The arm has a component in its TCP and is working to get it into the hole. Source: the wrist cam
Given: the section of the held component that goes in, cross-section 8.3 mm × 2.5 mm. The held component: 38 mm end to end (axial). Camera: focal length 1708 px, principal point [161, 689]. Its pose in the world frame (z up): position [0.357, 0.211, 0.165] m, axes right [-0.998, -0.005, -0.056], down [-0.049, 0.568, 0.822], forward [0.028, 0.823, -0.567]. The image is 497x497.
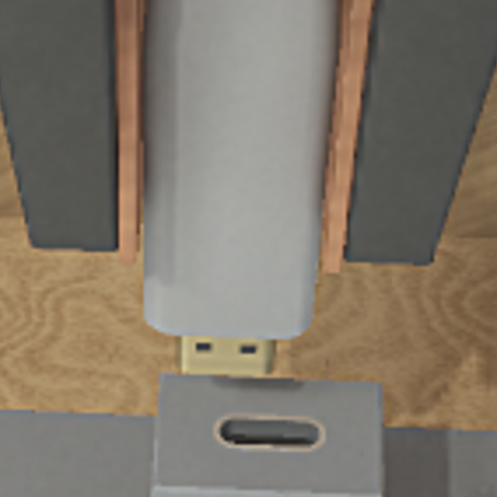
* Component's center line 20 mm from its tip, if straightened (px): [234, 172]
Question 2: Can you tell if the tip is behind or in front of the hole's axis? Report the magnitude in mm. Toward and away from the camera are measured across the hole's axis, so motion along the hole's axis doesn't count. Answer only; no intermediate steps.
0.3 mm behind
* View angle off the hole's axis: 43°
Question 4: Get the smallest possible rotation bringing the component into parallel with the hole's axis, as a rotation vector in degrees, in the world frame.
[0, 0, 0]
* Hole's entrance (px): [269, 432]
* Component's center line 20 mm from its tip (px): [234, 172]
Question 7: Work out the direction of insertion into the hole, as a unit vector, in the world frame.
[0.00, 1.00, 0.00]
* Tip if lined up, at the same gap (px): [274, 371]
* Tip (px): [225, 366]
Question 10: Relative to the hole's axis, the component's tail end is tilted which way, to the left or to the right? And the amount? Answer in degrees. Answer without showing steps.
0°
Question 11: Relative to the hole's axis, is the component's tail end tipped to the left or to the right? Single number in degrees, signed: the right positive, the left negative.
0
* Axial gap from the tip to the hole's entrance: 7.4 mm
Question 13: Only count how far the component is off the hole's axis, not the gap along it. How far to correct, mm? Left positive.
-4.2 mm
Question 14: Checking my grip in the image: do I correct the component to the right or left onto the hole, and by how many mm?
Right, 4.2 mm
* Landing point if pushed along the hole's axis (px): [222, 427]
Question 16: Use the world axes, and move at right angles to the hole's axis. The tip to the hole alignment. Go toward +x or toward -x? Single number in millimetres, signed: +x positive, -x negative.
-4.2
